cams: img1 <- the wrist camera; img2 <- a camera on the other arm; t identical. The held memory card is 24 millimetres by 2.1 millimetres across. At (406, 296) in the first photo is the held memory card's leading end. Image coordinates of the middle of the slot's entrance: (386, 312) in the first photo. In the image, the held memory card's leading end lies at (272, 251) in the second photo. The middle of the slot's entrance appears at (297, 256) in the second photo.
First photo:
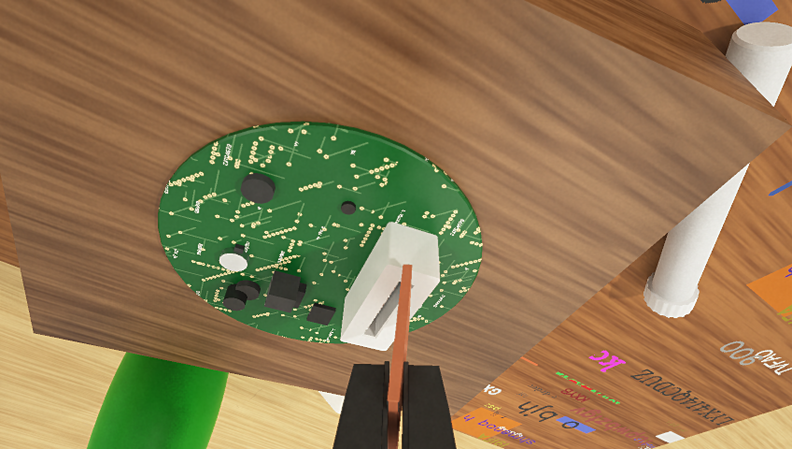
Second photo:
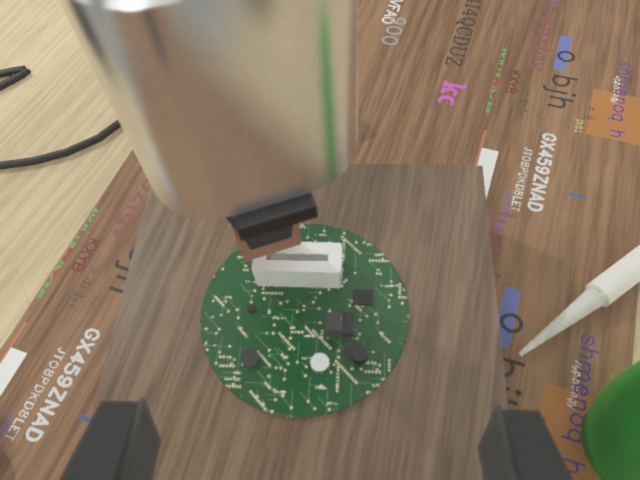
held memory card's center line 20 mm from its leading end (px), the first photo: (398, 372)
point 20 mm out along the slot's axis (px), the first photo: (383, 386)
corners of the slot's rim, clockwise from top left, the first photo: (399, 282), (412, 286), (374, 338), (363, 335)
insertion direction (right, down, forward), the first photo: [0.02, -0.71, 0.71]
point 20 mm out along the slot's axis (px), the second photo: (292, 230)
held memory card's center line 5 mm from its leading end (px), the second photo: (271, 245)
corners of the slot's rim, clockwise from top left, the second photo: (266, 252), (328, 253), (327, 260), (265, 259)
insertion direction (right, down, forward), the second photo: [0.05, 0.52, 0.85]
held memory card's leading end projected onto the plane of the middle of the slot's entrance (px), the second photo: (272, 253)
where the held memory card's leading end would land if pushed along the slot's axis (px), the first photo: (406, 291)
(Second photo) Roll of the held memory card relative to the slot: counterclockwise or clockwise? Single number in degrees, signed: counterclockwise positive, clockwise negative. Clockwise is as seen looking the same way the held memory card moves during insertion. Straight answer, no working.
22
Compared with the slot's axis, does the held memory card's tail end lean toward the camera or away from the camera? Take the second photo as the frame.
toward
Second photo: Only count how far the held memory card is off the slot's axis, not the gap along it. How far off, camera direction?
4 mm too far from the camera.
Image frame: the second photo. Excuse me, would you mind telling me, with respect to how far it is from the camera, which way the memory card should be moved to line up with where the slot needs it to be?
Nearer the camera
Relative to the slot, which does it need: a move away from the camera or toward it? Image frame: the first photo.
away
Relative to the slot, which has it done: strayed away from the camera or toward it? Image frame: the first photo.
toward
